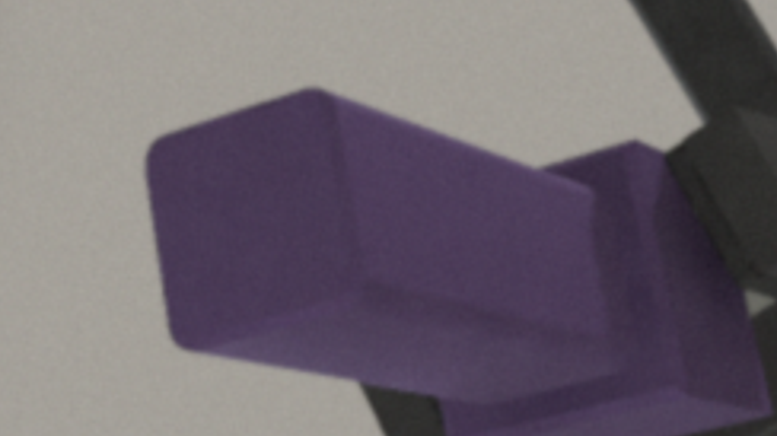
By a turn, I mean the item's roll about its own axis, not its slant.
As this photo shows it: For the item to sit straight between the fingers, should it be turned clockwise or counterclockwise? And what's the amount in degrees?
18° counterclockwise
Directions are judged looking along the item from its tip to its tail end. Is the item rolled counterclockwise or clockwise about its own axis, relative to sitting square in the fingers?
clockwise
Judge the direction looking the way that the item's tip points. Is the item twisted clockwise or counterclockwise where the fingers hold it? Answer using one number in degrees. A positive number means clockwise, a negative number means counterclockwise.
-18
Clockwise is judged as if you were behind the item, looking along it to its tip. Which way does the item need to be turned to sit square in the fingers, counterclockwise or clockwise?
clockwise
